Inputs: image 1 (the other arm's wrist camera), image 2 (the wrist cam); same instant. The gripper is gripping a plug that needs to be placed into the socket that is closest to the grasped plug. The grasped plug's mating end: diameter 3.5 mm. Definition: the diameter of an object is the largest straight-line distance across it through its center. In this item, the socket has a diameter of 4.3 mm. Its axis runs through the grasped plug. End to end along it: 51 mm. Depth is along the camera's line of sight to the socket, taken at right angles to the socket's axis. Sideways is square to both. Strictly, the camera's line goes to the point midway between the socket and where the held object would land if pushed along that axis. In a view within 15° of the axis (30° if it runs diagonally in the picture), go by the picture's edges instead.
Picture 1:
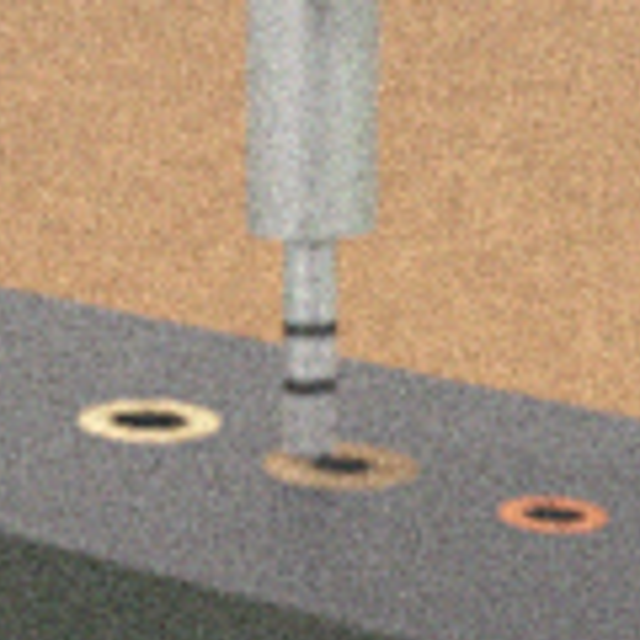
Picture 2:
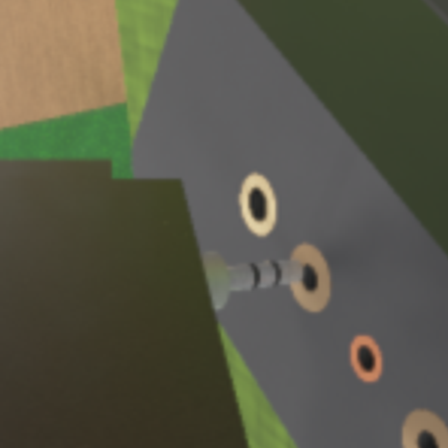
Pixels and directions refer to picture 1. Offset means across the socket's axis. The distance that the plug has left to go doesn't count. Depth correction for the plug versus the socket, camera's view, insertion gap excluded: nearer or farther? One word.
nearer
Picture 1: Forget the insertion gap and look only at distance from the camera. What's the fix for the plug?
Move it toward the camera.
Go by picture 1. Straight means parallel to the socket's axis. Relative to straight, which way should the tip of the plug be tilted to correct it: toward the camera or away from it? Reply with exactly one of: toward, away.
away
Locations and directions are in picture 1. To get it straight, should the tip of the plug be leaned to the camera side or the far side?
Lean it 3.6° to the far side.
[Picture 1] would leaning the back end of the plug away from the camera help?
no
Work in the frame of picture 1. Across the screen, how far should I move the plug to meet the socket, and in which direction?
2.2 mm to the right
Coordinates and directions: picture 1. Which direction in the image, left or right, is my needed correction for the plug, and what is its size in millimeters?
Right, 2.2 mm
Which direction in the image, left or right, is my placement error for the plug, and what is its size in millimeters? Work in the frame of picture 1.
Left, 2.2 mm
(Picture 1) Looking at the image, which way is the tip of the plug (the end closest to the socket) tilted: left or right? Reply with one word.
right
